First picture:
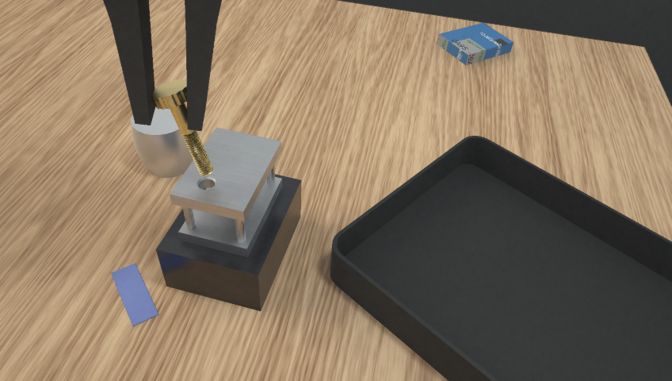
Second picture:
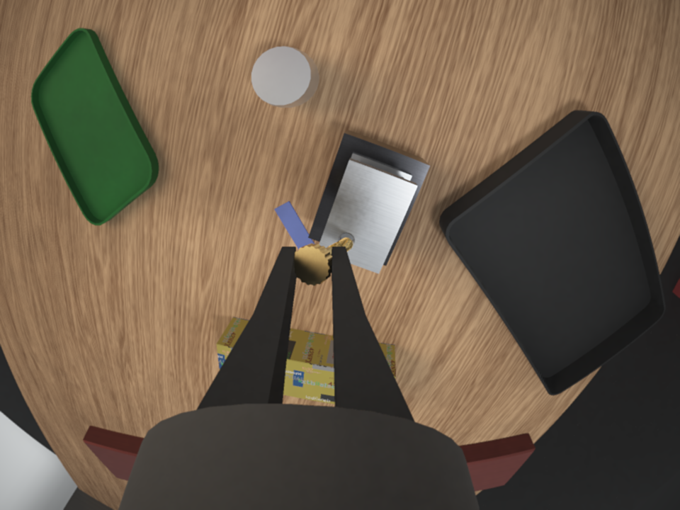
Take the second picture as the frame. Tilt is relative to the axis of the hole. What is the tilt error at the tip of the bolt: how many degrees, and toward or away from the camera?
6° away from the camera

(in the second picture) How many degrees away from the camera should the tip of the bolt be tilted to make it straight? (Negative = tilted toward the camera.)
-6°

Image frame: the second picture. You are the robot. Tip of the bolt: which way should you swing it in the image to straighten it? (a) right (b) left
b

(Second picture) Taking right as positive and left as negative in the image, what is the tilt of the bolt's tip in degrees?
17°
